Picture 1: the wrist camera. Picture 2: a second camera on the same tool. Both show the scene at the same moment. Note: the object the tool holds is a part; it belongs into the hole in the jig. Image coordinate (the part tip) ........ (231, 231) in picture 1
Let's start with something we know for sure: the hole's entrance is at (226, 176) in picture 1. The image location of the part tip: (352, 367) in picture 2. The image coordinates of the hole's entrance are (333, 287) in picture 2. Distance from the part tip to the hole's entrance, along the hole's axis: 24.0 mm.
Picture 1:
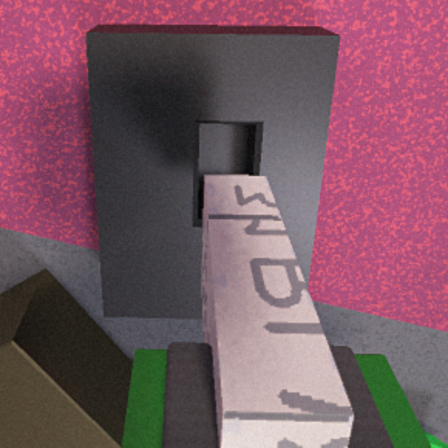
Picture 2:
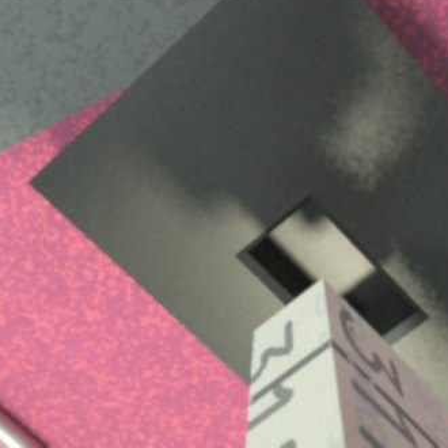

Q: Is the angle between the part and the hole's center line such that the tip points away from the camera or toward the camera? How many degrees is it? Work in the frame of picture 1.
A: 0°
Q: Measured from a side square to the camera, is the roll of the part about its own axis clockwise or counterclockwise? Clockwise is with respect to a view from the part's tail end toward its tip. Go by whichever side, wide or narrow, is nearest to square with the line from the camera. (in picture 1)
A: Clockwise
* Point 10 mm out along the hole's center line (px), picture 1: (229, 196)
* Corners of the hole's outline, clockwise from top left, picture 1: (199, 125), (257, 126), (250, 223), (197, 222)
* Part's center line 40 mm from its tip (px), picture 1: (264, 429)
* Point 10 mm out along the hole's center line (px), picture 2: (338, 318)
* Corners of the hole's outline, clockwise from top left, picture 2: (246, 256), (310, 204), (418, 317), (354, 363)
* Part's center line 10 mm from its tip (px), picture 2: (360, 416)
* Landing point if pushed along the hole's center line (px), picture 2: (337, 283)
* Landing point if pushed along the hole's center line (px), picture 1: (222, 177)
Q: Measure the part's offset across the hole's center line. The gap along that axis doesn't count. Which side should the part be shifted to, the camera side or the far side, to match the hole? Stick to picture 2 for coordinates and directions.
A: The far side, 0.6 mm.
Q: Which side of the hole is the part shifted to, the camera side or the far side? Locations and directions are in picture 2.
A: The camera side, 0.6 mm.
